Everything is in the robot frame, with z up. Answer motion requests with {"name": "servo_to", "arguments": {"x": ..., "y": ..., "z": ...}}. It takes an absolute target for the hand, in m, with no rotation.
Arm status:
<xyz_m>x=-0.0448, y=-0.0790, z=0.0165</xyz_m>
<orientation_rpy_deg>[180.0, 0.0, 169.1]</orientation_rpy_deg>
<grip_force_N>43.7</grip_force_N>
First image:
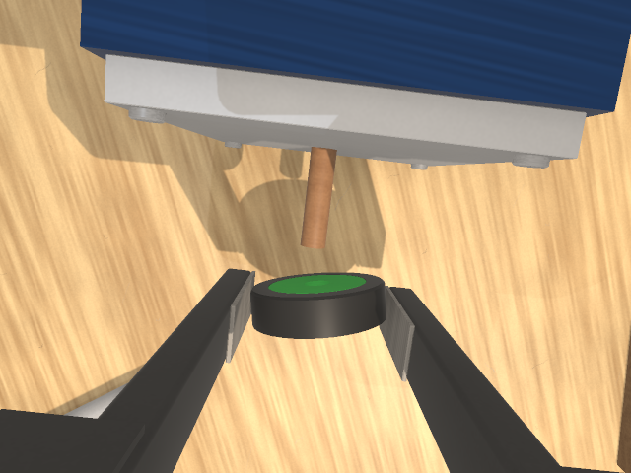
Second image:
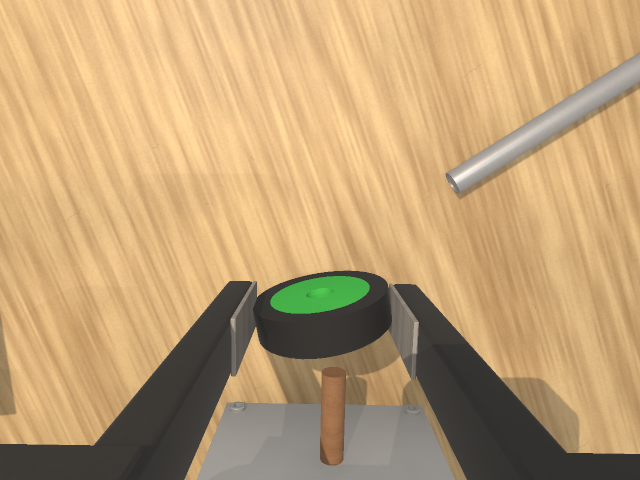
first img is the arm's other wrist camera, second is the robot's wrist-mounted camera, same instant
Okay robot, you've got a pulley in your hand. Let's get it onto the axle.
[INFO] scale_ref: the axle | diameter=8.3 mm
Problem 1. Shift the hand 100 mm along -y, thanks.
{"name": "servo_to", "arguments": {"x": -0.0448, "y": -0.1790, "z": 0.0165}}
